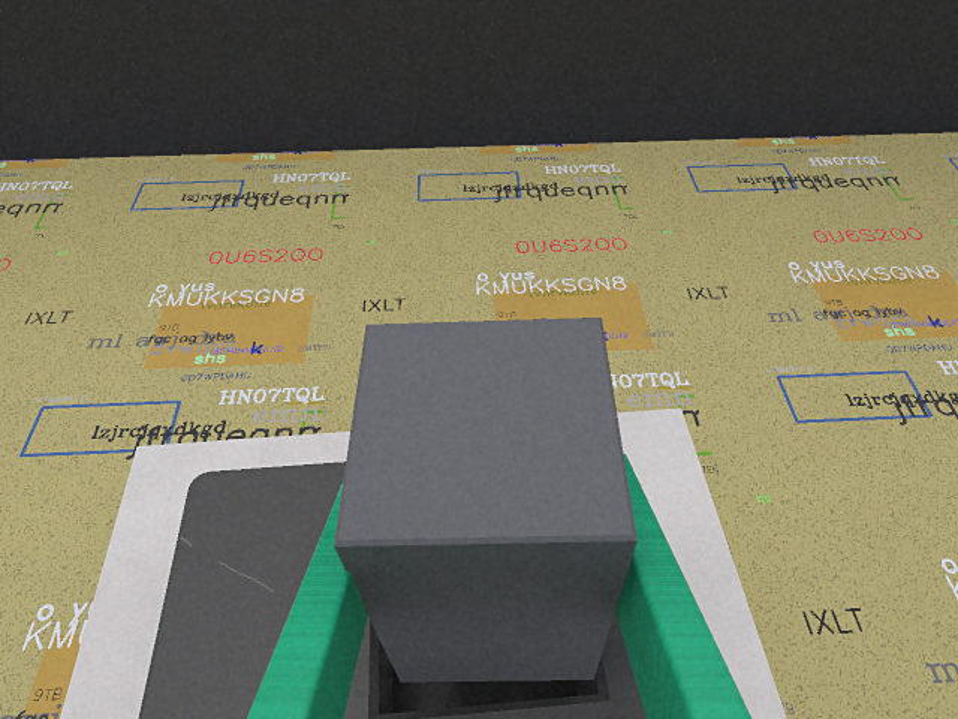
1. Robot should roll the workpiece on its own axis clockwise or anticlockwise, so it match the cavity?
anticlockwise

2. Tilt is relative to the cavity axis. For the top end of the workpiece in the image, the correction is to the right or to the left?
right

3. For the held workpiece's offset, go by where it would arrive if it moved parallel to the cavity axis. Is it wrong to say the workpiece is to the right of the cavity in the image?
No
